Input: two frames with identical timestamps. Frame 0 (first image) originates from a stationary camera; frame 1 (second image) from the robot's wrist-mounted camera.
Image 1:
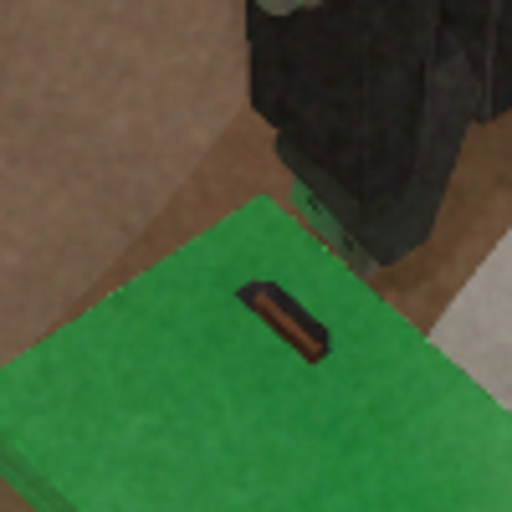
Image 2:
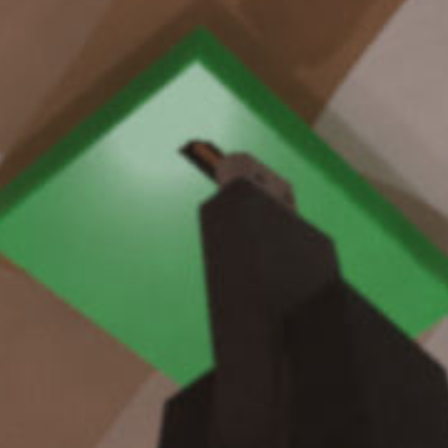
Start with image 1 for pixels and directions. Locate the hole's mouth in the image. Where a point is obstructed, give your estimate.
(287, 318)
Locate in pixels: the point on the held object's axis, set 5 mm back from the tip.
(345, 210)
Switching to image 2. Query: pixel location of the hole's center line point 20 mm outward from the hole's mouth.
(215, 258)
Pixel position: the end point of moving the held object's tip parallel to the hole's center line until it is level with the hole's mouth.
(259, 137)
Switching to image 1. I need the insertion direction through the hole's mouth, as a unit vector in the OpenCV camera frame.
[0.02, 0.73, 0.69]
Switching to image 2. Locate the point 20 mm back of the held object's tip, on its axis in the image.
(279, 288)
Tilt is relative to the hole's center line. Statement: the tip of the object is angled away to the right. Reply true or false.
false
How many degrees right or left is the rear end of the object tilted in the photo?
8° right.
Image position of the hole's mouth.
(220, 169)
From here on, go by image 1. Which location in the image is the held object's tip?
(338, 231)
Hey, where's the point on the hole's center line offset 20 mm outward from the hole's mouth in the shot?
(290, 214)
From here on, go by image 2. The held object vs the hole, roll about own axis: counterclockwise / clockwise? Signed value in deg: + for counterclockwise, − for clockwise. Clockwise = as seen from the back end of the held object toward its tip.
0
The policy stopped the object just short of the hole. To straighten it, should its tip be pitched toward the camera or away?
Its tip should be pitched away from the camera.
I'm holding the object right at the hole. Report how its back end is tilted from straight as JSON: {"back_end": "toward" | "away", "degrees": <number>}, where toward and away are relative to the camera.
{"back_end": "away", "degrees": 8}
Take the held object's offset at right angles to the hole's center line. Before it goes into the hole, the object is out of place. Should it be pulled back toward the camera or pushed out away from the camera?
Pushed out
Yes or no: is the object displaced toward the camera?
Yes
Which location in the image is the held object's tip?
(259, 175)
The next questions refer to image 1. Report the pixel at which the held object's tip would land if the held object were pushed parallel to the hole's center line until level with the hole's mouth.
(336, 281)
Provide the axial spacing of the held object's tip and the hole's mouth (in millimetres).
9.7 mm
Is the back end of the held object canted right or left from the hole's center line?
Right
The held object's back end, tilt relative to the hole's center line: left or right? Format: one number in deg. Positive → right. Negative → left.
+8
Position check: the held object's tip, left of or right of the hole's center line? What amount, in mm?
Right, 5.9 mm
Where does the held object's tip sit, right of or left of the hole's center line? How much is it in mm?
Right, 5.9 mm
